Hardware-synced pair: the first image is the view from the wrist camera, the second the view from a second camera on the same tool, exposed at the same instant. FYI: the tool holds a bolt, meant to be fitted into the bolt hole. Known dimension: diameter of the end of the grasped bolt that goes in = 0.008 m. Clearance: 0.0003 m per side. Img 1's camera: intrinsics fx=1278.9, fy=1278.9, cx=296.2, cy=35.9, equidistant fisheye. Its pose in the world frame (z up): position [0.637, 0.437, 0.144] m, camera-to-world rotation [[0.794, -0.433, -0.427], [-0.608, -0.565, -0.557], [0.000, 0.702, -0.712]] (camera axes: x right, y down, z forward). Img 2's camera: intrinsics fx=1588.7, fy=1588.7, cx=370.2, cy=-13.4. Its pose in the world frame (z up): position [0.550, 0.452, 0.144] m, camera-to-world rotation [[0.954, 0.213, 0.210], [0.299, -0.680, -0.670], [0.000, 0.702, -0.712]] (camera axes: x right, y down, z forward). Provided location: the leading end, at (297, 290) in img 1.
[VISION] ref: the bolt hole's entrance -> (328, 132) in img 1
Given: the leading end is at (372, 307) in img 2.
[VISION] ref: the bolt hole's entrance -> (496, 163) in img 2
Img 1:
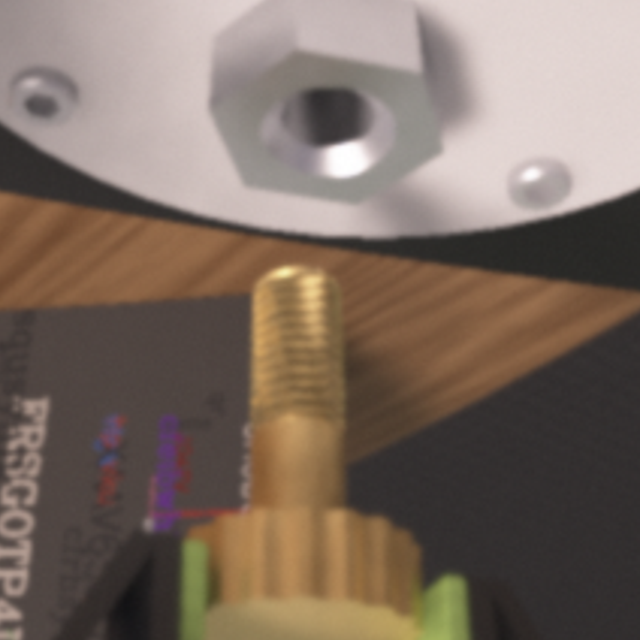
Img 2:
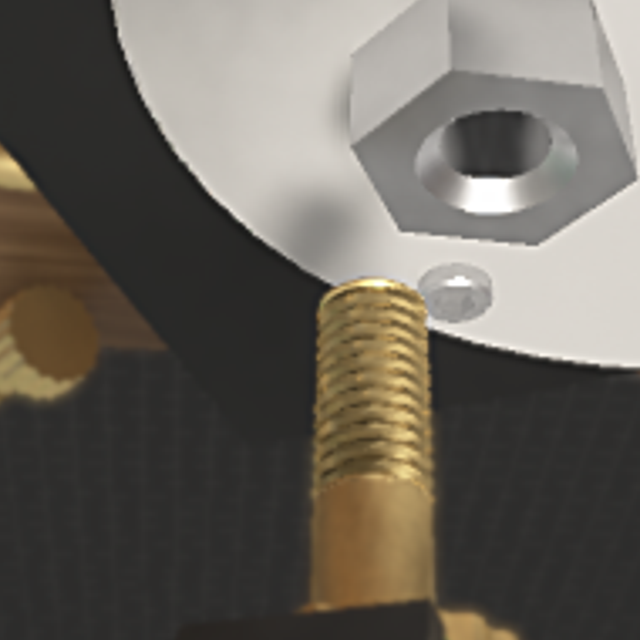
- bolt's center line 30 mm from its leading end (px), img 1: (297, 605)
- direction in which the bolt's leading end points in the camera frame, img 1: [0.00, -0.70, 0.71]
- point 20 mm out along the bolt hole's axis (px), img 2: (513, 400)
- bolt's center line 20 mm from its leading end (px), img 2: (372, 578)
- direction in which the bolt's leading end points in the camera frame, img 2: [0.00, -0.70, 0.71]
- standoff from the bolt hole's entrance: 10.7 mm
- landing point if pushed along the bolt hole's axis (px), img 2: (372, 188)
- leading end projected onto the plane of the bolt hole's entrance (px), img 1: (297, 197)
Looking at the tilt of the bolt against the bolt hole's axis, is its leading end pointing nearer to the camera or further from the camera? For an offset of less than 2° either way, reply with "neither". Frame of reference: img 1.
neither
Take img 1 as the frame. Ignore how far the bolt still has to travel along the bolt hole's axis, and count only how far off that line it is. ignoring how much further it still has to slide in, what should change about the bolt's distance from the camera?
make it closer
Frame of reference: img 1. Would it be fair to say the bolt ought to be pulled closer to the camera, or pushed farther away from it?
pulled
